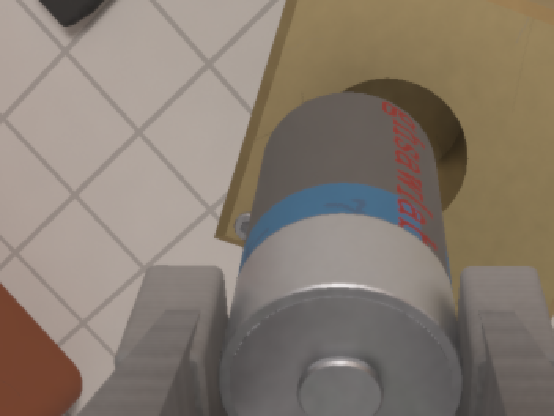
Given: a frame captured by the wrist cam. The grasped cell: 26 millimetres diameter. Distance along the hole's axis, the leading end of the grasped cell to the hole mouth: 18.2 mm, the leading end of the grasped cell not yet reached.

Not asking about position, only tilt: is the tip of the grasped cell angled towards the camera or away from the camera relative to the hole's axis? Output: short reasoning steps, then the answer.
Tip at (348,173)
50 mm back along its center line: (340,388)
If it were straight, that would be at (306,327)
The difference has a component of 56.2 px away from the camera
At about 8.43 px/mm, that's 56.2 / 8.43 = 6.7 mm
Its back end leans asin(6.7 / 50) = 8° that way, so its tip points towards the camera
So: towards
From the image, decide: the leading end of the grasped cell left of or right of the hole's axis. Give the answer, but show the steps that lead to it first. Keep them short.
Tip at (348,173), hole at (387,158)
Gap along the axis ≈ 18.2 mm
Pushed straight in, it lands at (358,138)
Its miss has a component of 32.4 px left
Scale that way ≈ 5.98 px/mm
Offset = 32.4 / 5.98 = 5.4 mm
So: left
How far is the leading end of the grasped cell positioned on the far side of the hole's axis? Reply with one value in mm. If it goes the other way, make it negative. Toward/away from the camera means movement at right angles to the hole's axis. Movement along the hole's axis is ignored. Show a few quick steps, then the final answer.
Tip at (348,173), hole at (387,158)
Gap along the axis ≈ 18.2 mm
Pushed straight in, it lands at (358,138)
Its miss has a component of 12.3 px towards the camera
Scale that way ≈ 5.76 px/mm
Offset = 12.3 / 5.76 = 2.1 mm
So: -2.1
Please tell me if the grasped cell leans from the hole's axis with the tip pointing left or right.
left
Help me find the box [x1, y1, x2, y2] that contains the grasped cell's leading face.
[262, 91, 435, 247]
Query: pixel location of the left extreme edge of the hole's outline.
(309,140)
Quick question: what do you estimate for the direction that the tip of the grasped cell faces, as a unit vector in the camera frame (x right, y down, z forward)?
[0.00, -0.54, 0.84]
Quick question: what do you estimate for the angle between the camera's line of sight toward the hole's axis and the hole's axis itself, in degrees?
17°
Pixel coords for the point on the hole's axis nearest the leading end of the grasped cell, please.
(381,194)
